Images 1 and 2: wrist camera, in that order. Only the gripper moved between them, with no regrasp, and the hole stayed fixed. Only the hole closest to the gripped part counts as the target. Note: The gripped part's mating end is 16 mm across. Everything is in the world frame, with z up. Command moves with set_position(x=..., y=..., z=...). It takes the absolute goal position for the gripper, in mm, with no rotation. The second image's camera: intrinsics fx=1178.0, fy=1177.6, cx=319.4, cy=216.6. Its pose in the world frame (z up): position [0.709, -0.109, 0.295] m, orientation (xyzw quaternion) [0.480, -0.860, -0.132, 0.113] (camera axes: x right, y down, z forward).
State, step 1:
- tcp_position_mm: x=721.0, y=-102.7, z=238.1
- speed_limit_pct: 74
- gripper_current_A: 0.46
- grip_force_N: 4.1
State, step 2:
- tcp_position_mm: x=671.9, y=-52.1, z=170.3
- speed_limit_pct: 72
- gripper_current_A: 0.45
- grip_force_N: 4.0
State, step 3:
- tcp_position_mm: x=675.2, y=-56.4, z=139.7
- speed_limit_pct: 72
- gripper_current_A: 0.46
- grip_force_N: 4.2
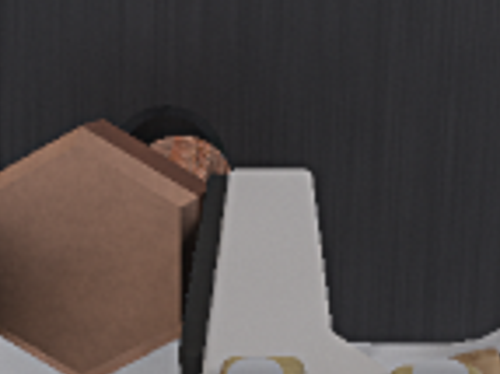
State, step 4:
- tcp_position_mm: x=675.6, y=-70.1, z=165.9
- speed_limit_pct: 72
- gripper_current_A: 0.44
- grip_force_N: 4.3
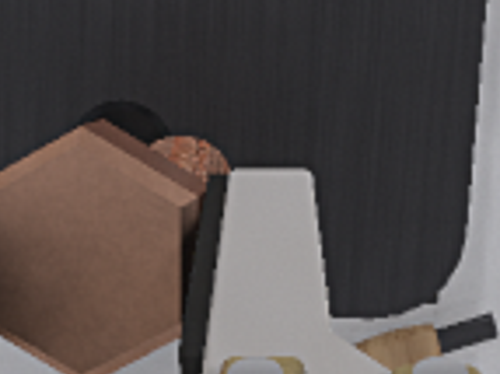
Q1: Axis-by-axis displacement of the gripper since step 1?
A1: x=-45.4, y=32.6, z=-72.2
